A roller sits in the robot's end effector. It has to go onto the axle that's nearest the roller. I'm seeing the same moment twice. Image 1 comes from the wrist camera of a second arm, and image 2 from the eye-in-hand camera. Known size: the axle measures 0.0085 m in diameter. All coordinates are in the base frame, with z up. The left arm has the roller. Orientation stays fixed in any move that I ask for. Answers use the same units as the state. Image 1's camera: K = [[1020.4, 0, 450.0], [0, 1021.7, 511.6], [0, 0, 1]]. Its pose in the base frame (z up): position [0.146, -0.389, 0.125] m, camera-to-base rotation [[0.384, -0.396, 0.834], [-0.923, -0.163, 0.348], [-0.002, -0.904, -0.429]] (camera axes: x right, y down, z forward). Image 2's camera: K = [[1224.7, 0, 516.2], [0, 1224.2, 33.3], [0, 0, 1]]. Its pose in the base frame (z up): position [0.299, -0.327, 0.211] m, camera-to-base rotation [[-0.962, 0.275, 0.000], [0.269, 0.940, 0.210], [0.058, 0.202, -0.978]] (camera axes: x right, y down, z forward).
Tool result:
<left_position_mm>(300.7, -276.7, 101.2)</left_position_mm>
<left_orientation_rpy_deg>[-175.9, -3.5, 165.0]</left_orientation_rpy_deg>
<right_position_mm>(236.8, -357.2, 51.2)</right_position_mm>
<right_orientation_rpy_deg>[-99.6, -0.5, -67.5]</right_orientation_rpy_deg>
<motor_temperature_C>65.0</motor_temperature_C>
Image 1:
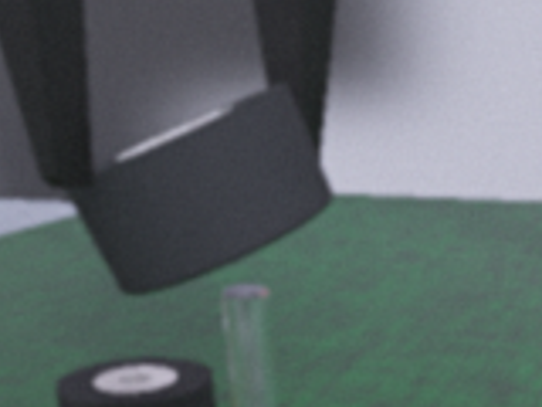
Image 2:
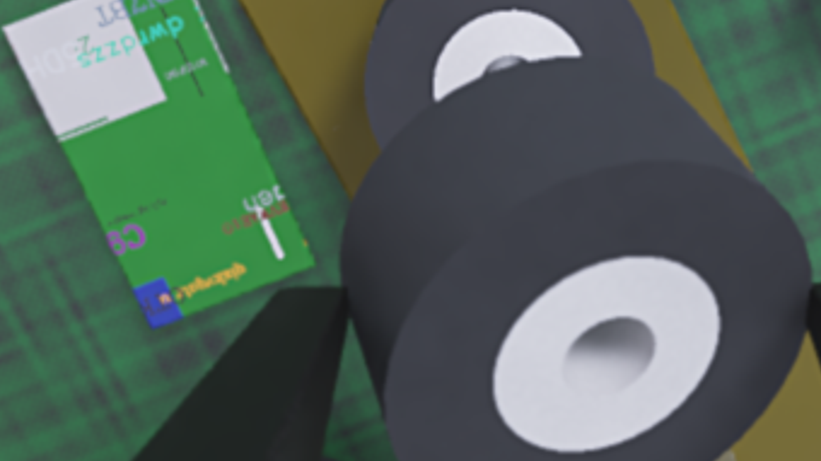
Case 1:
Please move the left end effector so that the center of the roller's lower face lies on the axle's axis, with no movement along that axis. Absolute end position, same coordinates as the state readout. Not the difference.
(299.8, -279.7, 101.2)
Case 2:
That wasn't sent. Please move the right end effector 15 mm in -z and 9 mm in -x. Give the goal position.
(227.8, -357.2, 36.2)
